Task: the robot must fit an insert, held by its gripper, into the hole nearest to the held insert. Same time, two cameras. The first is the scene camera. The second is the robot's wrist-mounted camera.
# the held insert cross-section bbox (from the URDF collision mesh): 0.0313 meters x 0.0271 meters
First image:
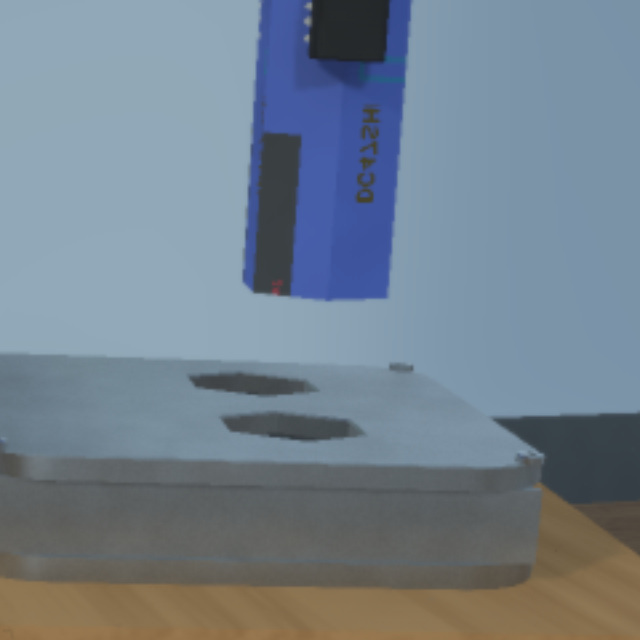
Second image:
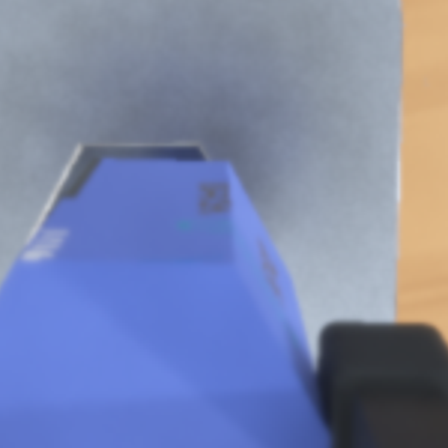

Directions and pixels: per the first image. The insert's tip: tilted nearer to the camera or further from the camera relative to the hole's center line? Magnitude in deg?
0.0°

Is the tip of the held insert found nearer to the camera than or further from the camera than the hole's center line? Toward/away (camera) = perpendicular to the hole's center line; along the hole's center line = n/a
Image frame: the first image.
Nearer

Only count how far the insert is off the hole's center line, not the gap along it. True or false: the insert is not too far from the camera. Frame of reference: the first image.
True

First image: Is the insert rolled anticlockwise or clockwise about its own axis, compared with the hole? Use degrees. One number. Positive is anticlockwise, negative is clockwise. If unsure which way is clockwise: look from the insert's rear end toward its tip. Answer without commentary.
-1.8
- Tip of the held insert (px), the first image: (314, 290)
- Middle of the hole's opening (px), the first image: (292, 425)
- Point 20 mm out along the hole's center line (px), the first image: (298, 329)
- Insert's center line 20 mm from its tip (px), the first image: (321, 190)
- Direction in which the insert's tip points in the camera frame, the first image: [-0.06, 0.97, 0.23]
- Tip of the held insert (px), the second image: (159, 274)
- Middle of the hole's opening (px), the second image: (142, 246)
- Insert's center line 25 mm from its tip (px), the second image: (149, 325)
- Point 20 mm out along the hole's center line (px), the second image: (133, 275)
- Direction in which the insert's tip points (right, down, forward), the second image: [-0.01, -0.26, 0.96]
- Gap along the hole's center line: 28.6 mm
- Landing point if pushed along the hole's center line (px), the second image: (168, 233)
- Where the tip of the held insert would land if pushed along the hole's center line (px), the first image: (304, 429)

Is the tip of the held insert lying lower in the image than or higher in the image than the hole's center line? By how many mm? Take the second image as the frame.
1.8 mm higher

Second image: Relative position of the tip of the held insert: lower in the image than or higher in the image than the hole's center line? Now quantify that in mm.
1.8 mm higher
